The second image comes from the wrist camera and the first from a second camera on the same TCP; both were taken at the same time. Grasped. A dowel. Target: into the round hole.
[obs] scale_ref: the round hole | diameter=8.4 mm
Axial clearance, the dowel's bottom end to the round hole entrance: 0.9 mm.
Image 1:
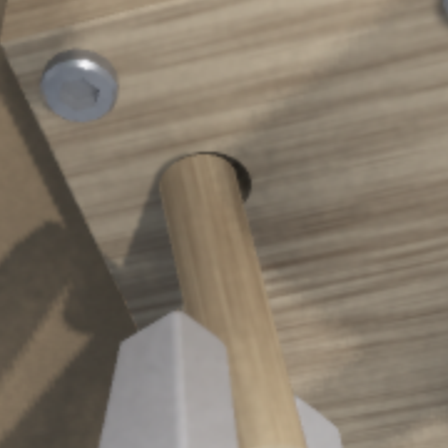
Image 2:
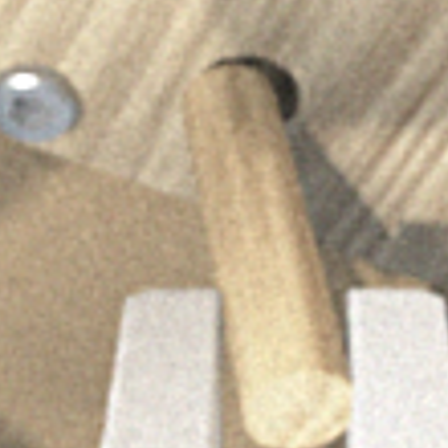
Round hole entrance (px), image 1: (207, 185)
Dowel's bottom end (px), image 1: (197, 182)
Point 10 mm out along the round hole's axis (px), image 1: (208, 257)
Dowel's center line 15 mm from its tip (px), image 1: (226, 304)
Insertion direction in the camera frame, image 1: [-0.01, -0.73, 0.69]
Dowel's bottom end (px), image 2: (227, 103)
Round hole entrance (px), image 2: (247, 96)
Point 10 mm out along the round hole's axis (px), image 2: (243, 186)
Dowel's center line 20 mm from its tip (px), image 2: (269, 279)
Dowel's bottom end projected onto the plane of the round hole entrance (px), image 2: (228, 95)
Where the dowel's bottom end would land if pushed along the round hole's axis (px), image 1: (197, 176)
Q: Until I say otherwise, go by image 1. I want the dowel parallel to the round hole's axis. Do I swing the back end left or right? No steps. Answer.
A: Left
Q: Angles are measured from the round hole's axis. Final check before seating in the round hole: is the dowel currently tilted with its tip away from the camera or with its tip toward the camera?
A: It is tilted with its tip 5° toward the camera.
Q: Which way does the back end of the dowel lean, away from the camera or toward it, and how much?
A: Away from the camera, 5 degrees.
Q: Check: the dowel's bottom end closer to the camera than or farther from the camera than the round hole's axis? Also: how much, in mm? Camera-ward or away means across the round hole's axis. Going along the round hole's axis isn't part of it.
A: 1 mm closer
